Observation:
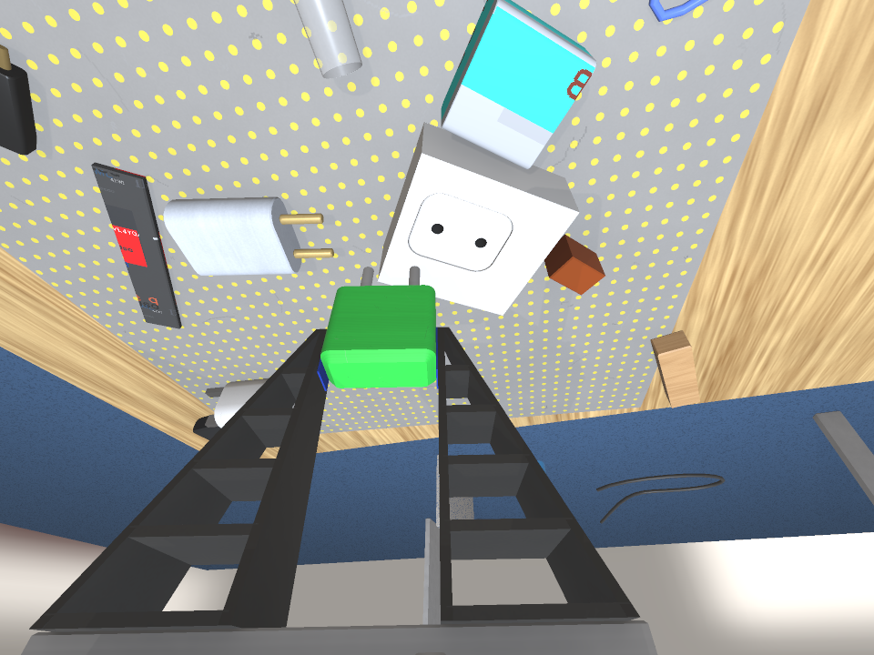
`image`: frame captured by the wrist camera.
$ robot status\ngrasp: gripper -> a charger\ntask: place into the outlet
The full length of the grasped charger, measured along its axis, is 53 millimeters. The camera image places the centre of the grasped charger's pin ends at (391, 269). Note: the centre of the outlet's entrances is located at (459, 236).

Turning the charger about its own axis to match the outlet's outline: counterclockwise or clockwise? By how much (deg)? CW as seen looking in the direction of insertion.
clockwise, 21°
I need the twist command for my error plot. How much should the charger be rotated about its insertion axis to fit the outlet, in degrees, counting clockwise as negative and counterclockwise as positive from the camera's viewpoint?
-21°
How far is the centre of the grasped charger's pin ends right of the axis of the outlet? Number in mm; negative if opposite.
-27
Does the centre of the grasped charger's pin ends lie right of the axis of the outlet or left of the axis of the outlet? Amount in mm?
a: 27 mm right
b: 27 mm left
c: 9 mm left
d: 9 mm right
b
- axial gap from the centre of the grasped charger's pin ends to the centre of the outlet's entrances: 8 mm
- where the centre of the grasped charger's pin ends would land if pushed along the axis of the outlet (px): (393, 257)
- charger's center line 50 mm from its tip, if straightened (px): (378, 370)
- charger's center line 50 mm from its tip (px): (380, 367)
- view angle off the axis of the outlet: 36°
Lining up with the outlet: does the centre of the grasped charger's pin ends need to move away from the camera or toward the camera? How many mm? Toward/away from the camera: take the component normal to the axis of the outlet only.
toward, 13 mm
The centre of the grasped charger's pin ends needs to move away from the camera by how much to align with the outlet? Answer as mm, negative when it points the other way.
-13
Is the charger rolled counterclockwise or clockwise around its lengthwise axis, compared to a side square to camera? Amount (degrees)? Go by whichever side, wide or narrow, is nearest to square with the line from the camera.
counterclockwise, 11°
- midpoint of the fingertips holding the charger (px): (384, 338)
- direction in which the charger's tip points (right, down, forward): [-0.01, -0.73, 0.68]
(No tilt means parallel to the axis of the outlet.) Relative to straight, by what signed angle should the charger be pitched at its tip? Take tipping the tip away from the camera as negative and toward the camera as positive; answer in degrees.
+2°
